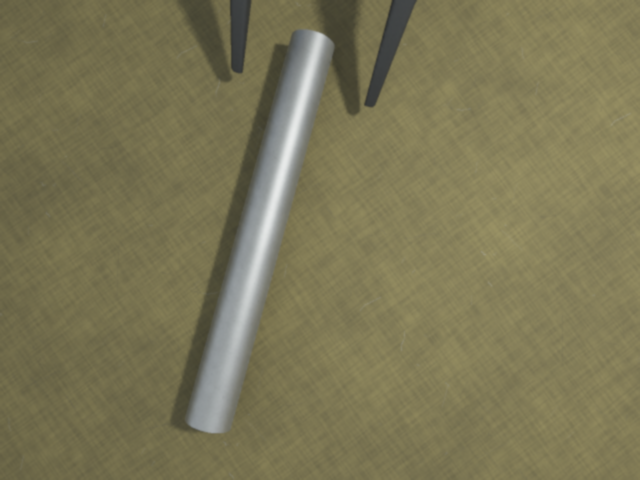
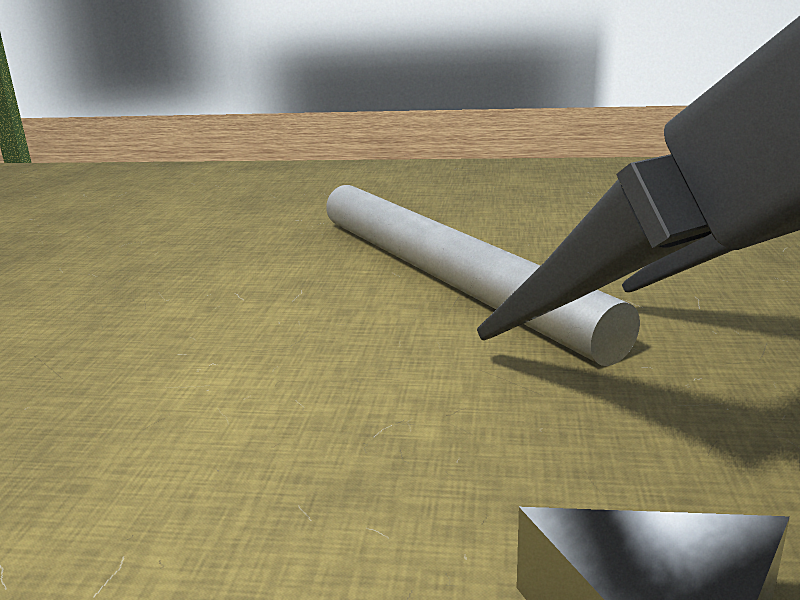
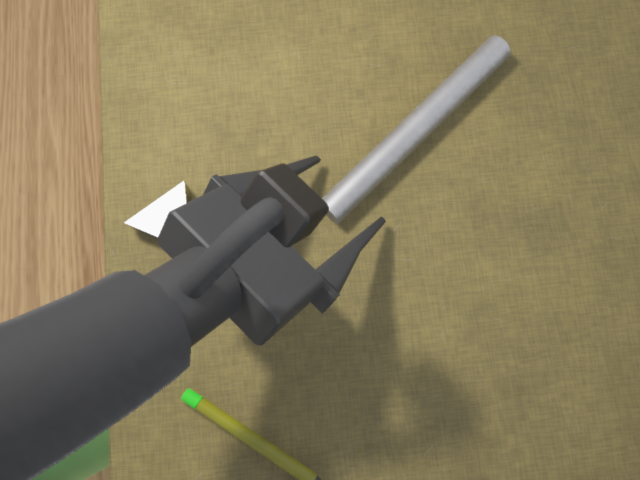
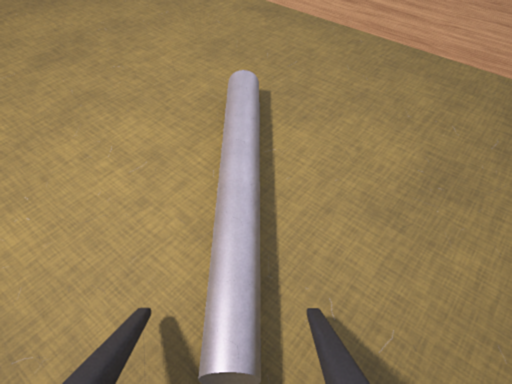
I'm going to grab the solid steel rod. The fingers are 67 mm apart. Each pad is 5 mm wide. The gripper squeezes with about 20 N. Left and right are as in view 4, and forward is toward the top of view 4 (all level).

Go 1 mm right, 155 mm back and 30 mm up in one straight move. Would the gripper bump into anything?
No
